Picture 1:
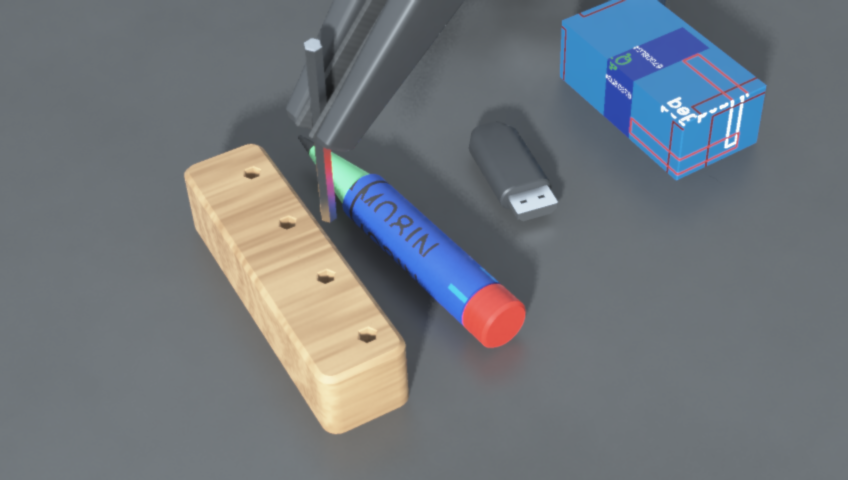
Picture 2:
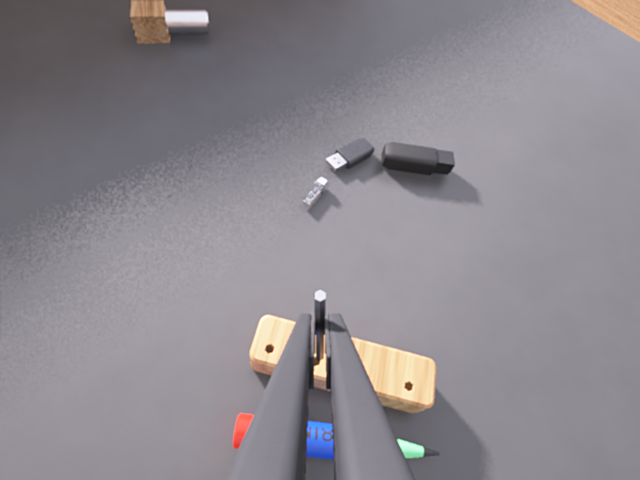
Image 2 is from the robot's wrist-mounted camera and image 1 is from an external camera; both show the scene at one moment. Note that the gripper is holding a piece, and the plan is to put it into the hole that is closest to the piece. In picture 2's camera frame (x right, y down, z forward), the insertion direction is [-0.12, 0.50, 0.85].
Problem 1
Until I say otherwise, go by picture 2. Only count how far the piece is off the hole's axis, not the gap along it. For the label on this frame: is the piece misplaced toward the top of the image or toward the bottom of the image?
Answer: Bottom
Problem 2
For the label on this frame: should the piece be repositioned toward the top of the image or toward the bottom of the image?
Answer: Top
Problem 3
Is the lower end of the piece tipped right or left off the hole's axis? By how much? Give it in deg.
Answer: right, 7°
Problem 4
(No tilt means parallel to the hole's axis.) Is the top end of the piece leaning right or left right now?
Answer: Left
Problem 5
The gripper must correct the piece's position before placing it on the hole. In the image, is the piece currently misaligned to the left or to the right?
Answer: To the left
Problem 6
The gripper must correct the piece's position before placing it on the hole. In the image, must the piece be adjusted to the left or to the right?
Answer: To the right
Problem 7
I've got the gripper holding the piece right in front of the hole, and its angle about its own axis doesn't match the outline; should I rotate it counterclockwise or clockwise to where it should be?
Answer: Rotate it 13° clockwise.
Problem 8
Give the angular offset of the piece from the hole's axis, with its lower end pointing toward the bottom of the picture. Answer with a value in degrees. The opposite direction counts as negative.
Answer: 4
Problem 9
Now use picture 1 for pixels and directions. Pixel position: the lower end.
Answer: [328, 216]
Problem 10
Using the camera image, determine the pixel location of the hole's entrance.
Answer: [325, 276]
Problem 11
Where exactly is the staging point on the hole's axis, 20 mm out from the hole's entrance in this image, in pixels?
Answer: [319, 227]
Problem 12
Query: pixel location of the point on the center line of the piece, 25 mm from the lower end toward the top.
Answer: [323, 158]
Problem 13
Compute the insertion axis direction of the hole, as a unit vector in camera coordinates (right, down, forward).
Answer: [0.03, 0.71, 0.70]
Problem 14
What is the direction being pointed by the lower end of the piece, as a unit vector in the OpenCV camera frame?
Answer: [0.00, 0.61, 0.79]
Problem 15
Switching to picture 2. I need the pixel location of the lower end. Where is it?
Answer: [319, 356]
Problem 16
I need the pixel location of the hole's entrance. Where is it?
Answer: [316, 361]
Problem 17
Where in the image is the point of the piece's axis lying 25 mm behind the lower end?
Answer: [319, 338]
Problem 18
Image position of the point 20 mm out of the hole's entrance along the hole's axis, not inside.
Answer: [320, 351]
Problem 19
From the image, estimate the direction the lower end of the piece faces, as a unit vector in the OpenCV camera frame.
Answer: [0.00, 0.56, 0.83]
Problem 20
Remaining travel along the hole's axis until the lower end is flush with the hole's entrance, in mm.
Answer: 23 mm
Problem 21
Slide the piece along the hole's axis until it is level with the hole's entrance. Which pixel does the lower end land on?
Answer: [314, 366]
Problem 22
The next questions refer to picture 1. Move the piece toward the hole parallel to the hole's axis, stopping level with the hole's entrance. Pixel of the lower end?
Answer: [335, 272]
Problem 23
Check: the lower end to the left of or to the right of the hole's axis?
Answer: right
